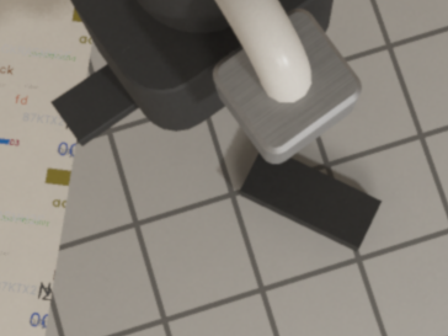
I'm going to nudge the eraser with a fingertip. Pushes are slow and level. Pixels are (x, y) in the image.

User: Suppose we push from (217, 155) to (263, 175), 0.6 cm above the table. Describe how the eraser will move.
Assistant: It slides along with almost no turn.
